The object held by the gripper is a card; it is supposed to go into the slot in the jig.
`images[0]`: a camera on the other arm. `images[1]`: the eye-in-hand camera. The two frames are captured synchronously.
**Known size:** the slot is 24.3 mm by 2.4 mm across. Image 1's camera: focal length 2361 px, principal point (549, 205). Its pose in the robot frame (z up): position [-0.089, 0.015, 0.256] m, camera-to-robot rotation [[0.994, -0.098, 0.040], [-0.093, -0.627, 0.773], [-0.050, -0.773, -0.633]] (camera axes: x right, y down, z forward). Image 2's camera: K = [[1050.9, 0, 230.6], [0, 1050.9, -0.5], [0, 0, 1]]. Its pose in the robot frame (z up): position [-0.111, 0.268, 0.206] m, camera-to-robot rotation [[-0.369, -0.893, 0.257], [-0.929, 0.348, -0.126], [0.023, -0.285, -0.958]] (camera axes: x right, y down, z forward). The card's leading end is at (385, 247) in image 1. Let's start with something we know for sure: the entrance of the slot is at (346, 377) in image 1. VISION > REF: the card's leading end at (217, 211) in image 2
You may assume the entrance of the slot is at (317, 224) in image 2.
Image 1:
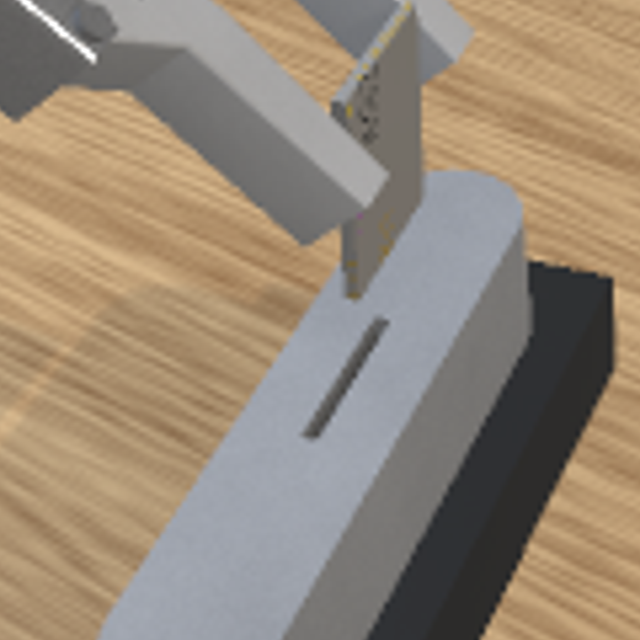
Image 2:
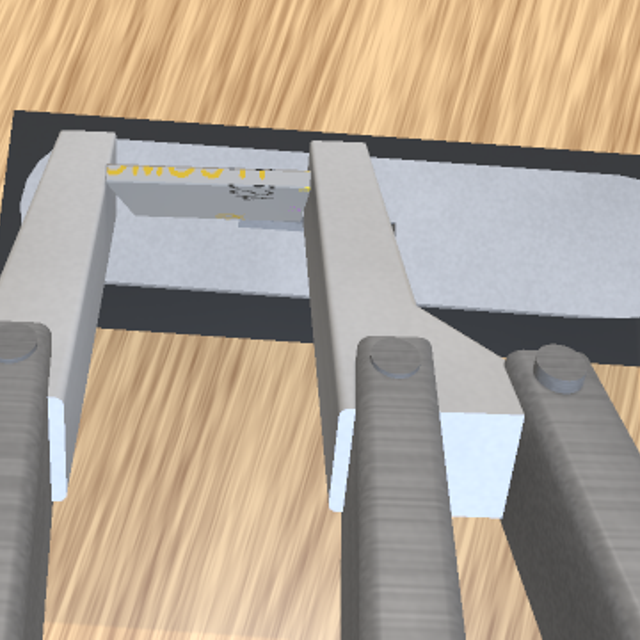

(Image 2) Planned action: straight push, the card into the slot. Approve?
No. Tilt the card's tail end 3 deg right and 2 deg down in the image, pivoting on its leading end. Shift the card 15.5 mm right and 1.1 mm down in the image. Then guide it straight in.
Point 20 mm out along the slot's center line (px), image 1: (330, 263)
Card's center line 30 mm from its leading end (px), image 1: (375, 62)
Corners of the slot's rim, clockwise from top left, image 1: (375, 316), (391, 320), (317, 440), (300, 436)
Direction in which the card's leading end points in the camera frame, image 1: [0.00, 0.80, 0.61]
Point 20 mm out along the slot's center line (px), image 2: (332, 213)
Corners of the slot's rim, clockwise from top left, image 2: (239, 211), (395, 222), (395, 238), (238, 227)
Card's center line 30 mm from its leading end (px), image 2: (208, 178)
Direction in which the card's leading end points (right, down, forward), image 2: [0.03, 0.32, 0.95]
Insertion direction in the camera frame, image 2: [-0.02, 0.29, 0.96]
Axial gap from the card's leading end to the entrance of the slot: 10.1 mm
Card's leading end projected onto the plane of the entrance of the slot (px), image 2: (217, 217)
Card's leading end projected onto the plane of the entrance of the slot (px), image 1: (392, 302)
